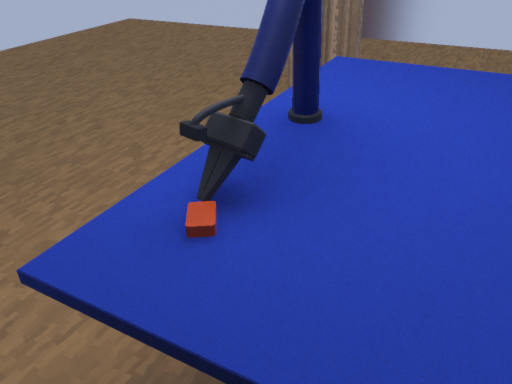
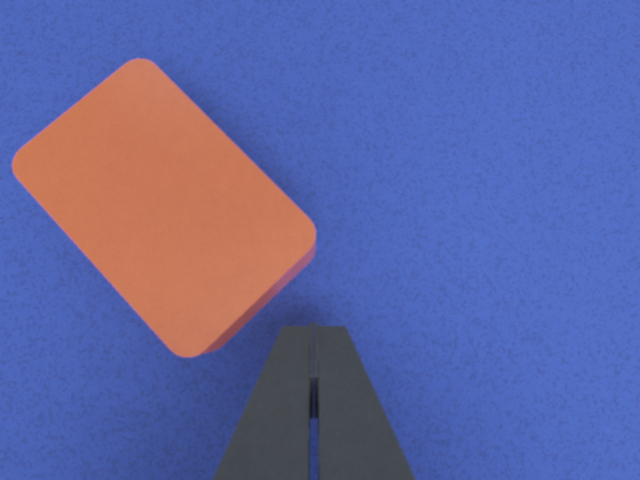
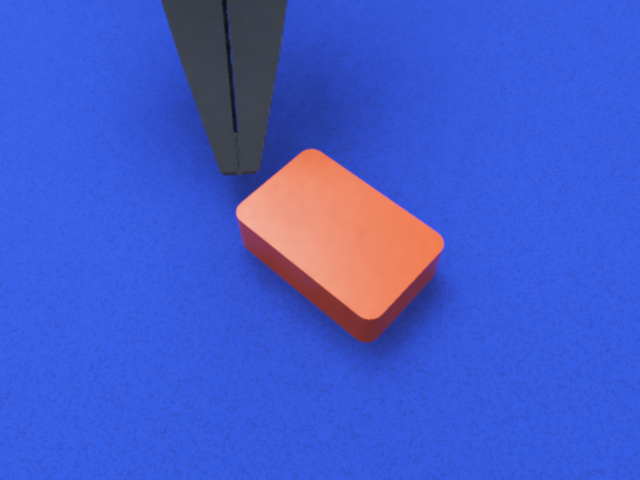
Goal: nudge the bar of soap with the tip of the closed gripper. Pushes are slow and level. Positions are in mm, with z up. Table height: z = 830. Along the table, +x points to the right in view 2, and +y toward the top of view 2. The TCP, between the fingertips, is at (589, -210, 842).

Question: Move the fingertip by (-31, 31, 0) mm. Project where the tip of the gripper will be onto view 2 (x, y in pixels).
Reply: (209, 234)

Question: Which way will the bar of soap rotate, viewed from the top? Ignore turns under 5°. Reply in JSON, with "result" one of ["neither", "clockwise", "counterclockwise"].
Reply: {"result": "neither"}
